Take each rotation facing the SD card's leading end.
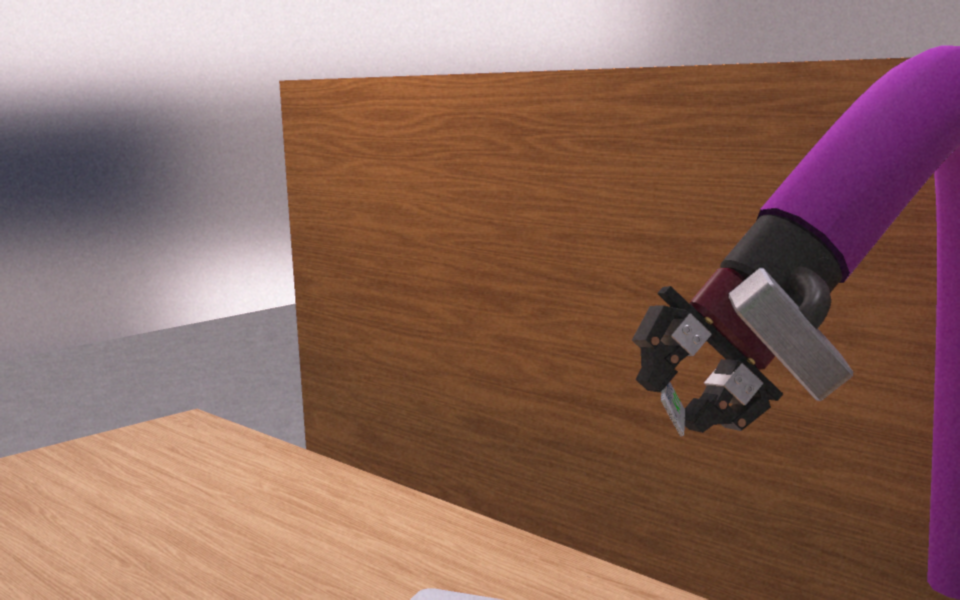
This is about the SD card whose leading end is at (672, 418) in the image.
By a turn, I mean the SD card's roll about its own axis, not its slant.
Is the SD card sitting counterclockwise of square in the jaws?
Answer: no
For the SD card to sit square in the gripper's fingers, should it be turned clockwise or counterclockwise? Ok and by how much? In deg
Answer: counterclockwise, 18°
